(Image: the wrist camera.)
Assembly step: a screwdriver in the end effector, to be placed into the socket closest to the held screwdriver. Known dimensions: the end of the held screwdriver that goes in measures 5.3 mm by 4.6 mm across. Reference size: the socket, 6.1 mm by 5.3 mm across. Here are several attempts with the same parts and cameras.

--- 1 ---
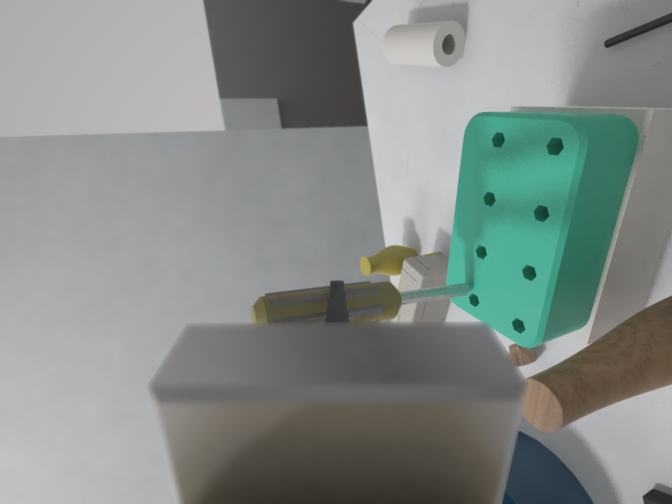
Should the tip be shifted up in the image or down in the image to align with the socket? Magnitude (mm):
down, 5.4 mm

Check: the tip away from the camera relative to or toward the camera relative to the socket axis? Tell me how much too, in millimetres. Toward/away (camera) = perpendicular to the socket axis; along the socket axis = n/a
away, 0.3 mm

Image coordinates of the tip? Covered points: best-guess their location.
(465, 288)

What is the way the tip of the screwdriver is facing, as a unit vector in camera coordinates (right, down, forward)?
[0.93, -0.08, 0.37]

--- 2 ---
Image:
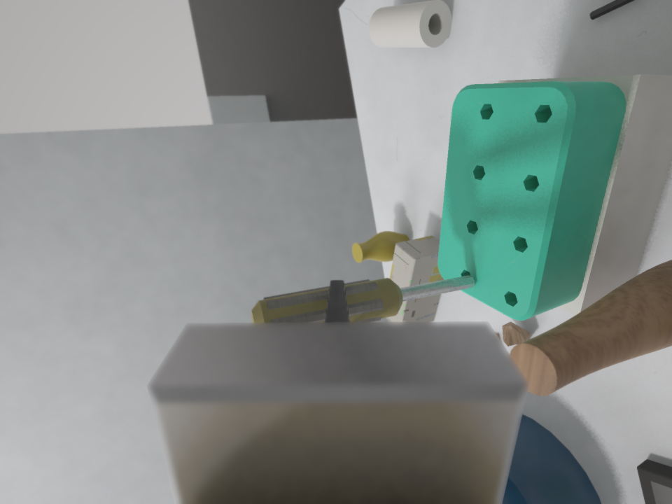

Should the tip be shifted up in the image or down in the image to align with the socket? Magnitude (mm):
up, 2.5 mm

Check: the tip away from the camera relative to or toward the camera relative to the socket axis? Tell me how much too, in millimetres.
toward, 2.6 mm

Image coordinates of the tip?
(471, 281)

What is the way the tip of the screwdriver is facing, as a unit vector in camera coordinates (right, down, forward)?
[0.94, -0.14, 0.30]

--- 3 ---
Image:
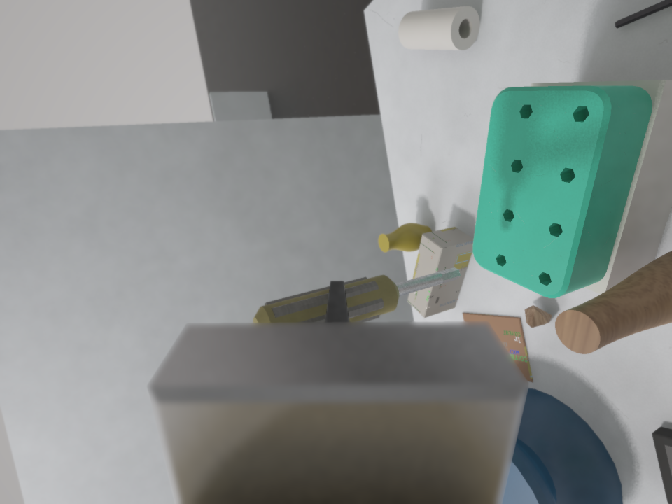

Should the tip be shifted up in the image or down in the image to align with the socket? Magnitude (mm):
0.0 mm

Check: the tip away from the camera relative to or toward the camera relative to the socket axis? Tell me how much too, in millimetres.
0.0 mm

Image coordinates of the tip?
(456, 273)

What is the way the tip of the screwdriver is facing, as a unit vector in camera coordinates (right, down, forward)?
[0.88, -0.19, 0.44]

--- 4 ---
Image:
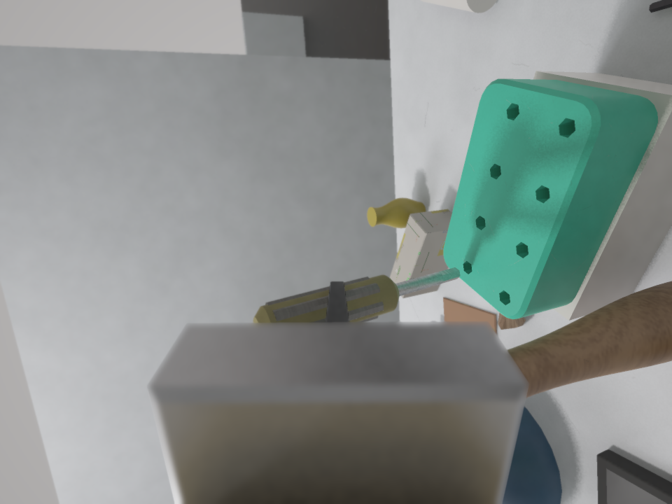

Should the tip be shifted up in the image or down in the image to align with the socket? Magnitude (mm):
up, 1.3 mm

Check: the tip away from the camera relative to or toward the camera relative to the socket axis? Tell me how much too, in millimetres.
away, 1.7 mm

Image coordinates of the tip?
(456, 273)

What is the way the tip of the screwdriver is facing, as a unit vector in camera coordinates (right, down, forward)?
[0.88, -0.19, 0.44]

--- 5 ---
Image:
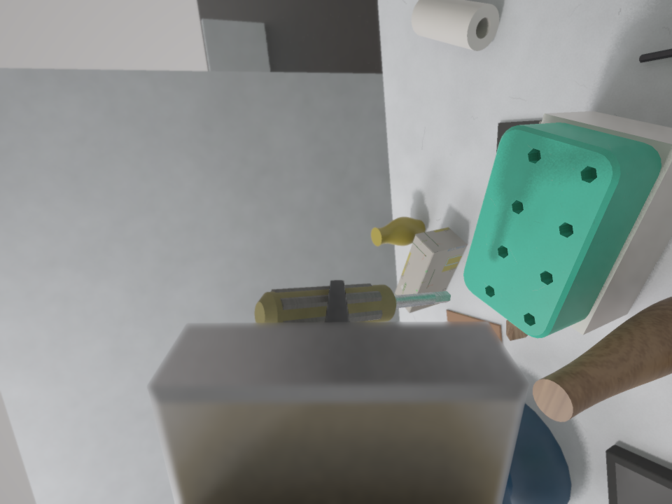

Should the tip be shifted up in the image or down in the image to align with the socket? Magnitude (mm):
down, 3.6 mm

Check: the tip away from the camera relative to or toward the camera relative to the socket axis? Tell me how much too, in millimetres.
away, 0.6 mm

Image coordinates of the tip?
(447, 296)

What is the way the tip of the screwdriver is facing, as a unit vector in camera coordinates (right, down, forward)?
[0.84, 0.00, 0.55]

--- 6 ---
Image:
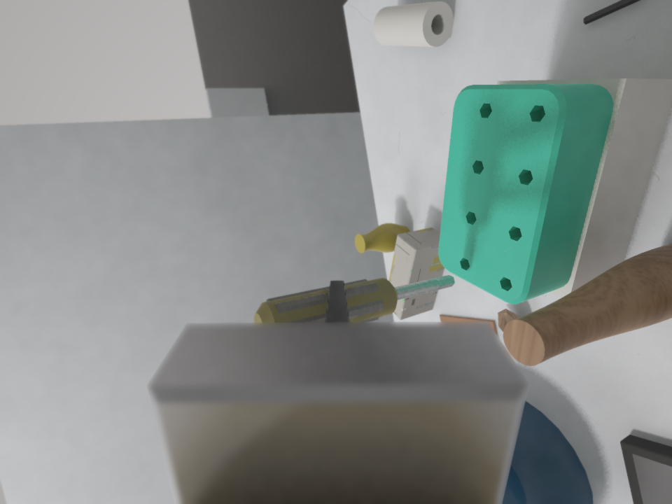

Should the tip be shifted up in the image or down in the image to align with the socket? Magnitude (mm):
up, 5.3 mm

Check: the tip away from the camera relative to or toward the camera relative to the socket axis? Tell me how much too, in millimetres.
away, 1.7 mm

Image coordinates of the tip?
(451, 280)

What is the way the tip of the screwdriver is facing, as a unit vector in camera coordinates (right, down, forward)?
[0.85, -0.13, 0.50]

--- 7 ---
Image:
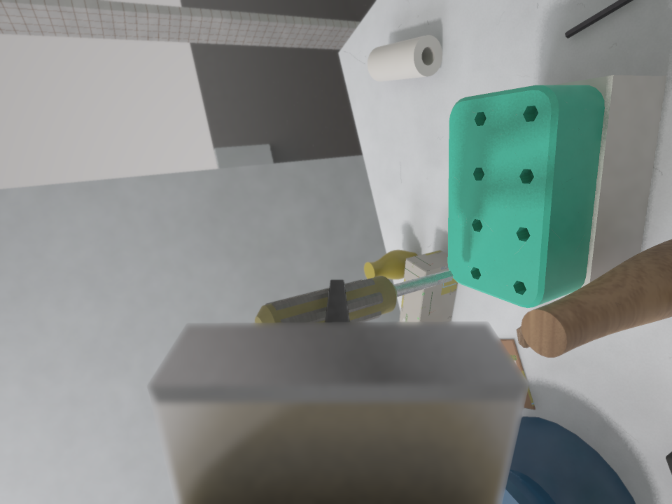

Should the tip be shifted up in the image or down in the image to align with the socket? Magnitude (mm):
down, 2.4 mm

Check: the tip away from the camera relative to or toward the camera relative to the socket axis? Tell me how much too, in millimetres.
away, 4.8 mm

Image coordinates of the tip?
(449, 275)

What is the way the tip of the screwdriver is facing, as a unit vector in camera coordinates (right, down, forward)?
[0.84, -0.17, 0.51]

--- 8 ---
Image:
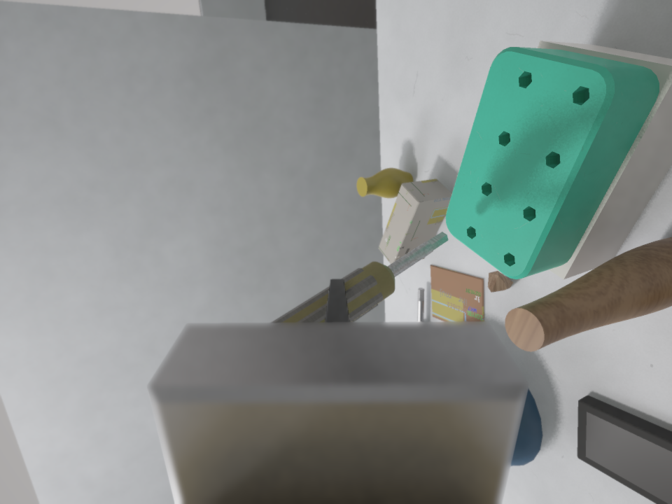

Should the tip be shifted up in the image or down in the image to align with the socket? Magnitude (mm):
down, 0.9 mm

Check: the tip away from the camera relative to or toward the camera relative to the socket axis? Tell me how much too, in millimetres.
toward, 1.7 mm

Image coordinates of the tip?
(444, 236)

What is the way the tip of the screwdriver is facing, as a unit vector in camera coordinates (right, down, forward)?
[0.78, -0.45, 0.43]
